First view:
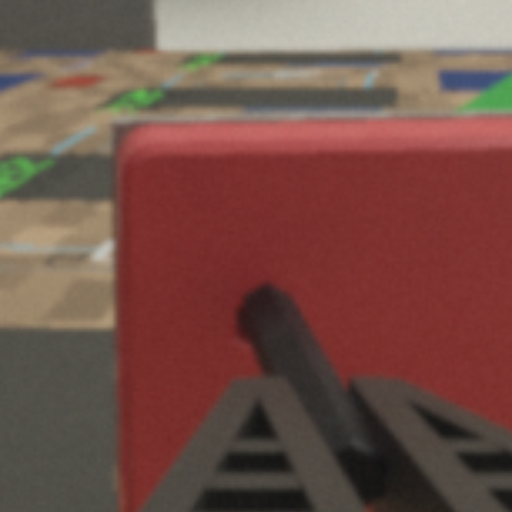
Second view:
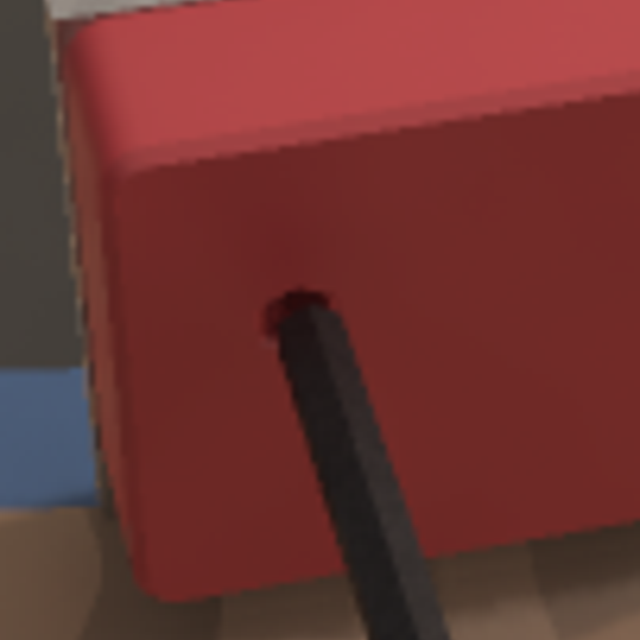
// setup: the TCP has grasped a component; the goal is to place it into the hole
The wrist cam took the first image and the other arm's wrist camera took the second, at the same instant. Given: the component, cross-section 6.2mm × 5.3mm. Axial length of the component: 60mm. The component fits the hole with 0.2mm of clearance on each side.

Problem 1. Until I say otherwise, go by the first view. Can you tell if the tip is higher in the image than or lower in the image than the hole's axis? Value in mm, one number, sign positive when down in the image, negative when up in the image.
-2

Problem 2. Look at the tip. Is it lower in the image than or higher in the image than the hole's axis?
higher

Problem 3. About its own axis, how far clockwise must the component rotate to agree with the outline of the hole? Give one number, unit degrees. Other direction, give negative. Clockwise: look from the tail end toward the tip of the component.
-1
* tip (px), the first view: [266, 308]
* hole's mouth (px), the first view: [261, 323]
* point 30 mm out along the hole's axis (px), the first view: [293, 392]
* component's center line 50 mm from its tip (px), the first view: [330, 439]
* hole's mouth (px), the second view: [298, 321]
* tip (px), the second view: [308, 329]
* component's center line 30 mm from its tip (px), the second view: [394, 593]
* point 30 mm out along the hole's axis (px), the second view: [381, 579]
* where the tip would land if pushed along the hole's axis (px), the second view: [298, 299]
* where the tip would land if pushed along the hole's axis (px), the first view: [262, 301]
